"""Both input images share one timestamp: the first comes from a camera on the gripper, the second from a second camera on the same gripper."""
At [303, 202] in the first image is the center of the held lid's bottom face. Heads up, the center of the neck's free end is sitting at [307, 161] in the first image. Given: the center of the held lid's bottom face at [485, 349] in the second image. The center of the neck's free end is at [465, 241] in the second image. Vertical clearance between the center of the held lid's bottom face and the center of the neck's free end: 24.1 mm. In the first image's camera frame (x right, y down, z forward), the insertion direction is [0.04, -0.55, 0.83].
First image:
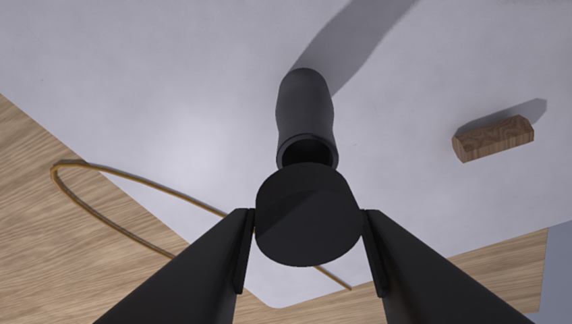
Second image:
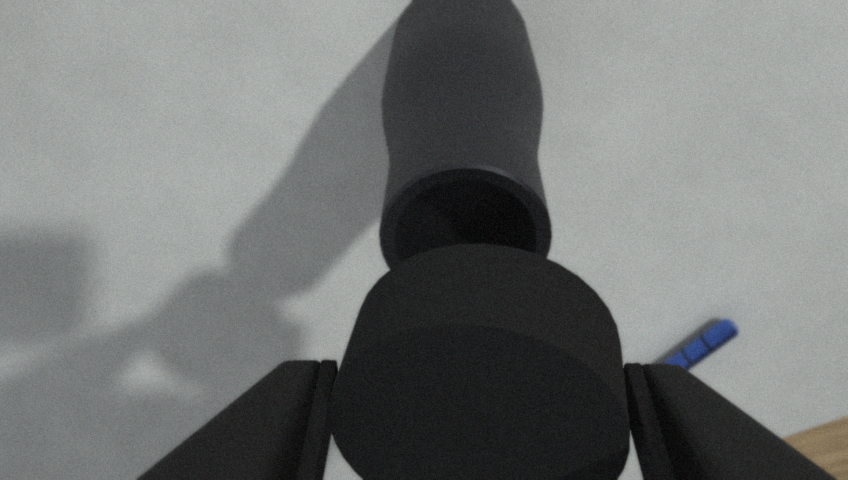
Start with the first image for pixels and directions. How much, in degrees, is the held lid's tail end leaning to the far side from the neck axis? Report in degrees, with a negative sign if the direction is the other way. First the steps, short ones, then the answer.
If it were straight, the held lid would be seen about 42° from end-on
It's seen about 42° from end-on
Its tail end leans 42 - 42 = 0°
=> 0
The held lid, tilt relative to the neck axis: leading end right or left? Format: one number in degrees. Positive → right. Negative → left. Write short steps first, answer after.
Leading end at [303, 202]
10 mm back along its center line: [307, 223]
If it were straight, that would be at [303, 224]
The difference has a component of 3.9 px right
At about 3.28 px/mm, that's 3.9 / 3.28 = 1.2 mm
Its tail end leans asin(1.2 / 10) = 7° that way, so its leading end points left
=> -7
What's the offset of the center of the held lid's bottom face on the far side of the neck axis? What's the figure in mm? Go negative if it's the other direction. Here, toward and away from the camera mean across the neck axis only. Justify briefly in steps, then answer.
The first image: leading end at [303, 202], neck at [307, 161]
The second image: leading end at [485, 349], neck at [465, 241]
Let g be the gap along the axis, d the offset away from the first image's camera, and s the offset to the right in the first image
s ≈ -2.1 mm
In the first image it looks 13.6 mm out along the axis: 0.55 g + 0.83 d + 0.02 s = 13.6
In the second image it looks 13.3 mm out along the axis: 0.56 g - 0.83 d + 0.02 s = 13.3
Solving: g = 24.3 mm, d = 0.3 mm
=> +0.3
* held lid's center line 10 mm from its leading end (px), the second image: [477, 412]
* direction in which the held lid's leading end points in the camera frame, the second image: [0.15, -0.56, 0.81]
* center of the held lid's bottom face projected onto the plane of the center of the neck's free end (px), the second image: [479, 239]
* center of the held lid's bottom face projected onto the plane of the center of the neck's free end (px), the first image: [302, 162]
